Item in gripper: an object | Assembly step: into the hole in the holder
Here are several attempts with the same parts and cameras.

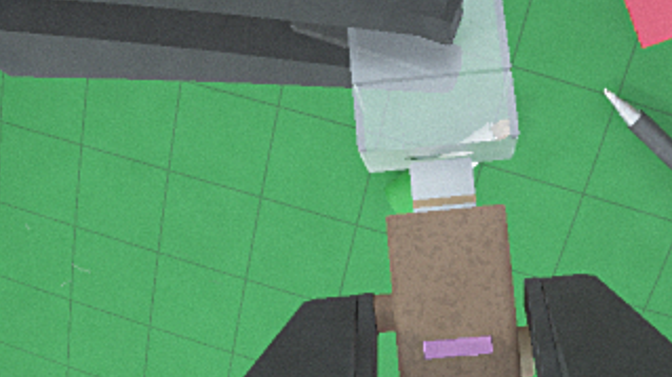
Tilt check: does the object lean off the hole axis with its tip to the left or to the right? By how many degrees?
0°
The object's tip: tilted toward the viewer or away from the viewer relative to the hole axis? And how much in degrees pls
0°
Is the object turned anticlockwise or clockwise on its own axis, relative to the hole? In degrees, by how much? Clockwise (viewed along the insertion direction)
0°
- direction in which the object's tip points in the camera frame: [-0.08, -0.99, 0.14]

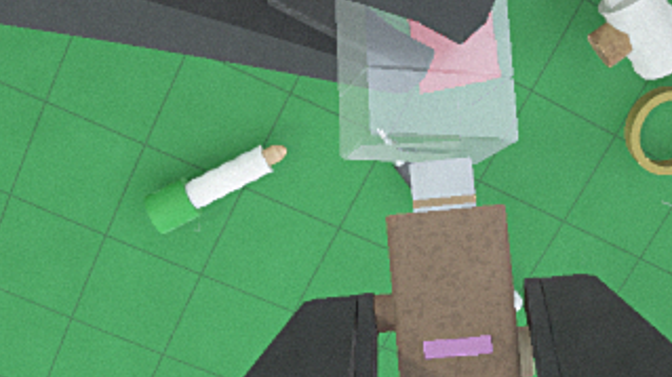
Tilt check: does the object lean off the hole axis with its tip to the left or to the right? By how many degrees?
left, 3°
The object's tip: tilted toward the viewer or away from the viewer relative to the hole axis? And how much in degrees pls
toward, 1°
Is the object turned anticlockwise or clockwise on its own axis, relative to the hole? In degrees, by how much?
anticlockwise, 23°
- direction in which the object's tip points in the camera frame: [-0.08, -0.99, 0.14]

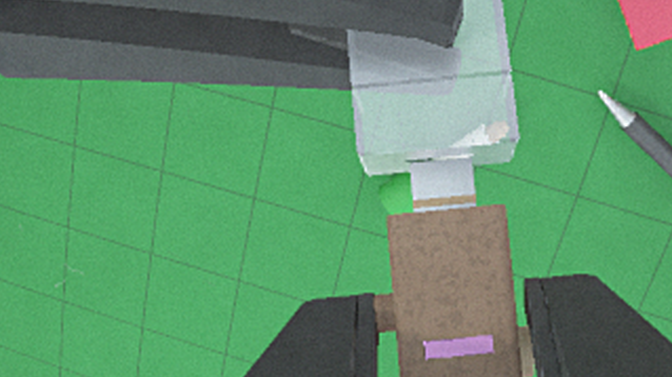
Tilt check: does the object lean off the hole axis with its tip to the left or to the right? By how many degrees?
0°
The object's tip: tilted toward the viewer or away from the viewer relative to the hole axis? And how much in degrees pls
0°
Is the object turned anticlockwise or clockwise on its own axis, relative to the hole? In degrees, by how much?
0°
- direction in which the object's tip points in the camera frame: [-0.08, -0.99, 0.15]

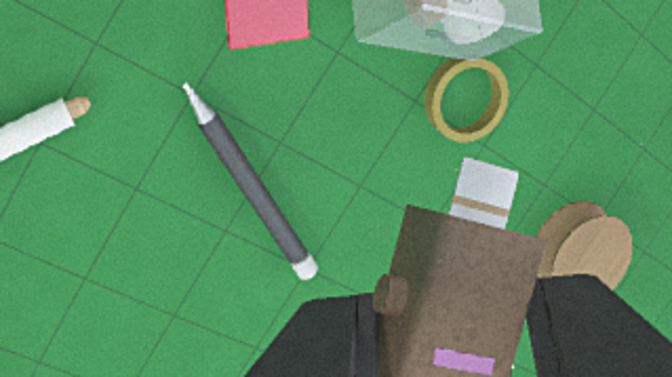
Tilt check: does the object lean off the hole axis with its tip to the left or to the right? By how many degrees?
right, 21°
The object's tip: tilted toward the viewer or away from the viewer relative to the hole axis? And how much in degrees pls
toward, 7°
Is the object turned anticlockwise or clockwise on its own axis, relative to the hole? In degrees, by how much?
anticlockwise, 16°
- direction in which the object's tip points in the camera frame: [0.25, -0.97, -0.03]

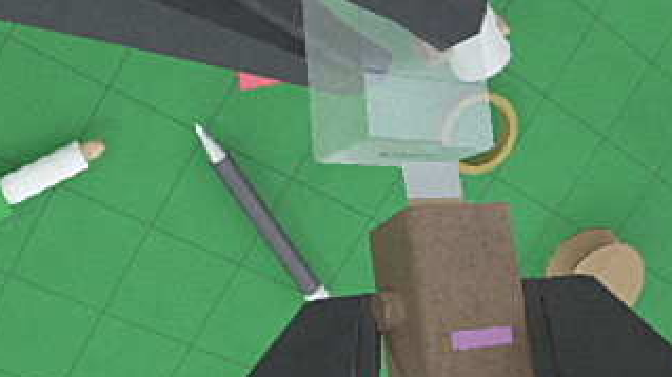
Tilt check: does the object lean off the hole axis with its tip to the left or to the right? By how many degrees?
left, 3°
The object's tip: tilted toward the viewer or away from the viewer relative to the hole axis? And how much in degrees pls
away, 5°
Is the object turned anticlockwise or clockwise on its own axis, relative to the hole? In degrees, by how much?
anticlockwise, 12°
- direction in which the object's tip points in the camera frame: [-0.13, -0.97, 0.23]
